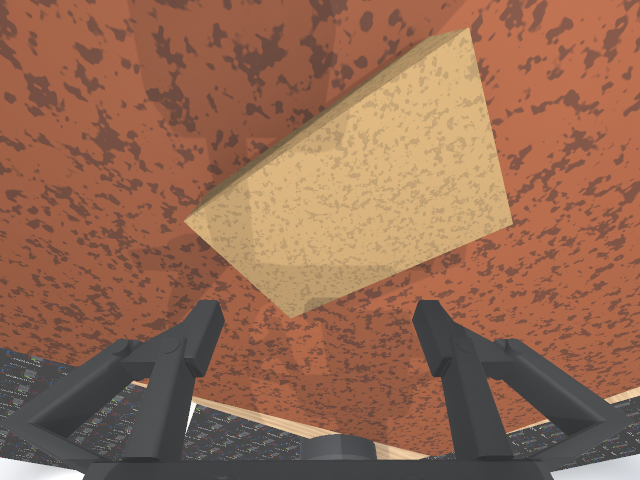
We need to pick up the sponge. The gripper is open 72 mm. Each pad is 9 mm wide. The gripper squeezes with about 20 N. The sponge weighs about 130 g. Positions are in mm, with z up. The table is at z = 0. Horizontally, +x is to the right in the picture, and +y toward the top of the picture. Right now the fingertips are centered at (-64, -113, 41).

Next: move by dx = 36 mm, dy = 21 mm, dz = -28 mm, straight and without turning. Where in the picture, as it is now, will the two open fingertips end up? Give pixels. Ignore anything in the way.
(319, 222) and (491, 222)

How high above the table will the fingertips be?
13 mm

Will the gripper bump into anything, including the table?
Yes

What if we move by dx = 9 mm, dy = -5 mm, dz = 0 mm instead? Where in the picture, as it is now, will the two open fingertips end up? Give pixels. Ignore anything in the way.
(249, 318) and (436, 318)

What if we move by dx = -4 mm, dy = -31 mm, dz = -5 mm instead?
(232, 346) and (388, 345)
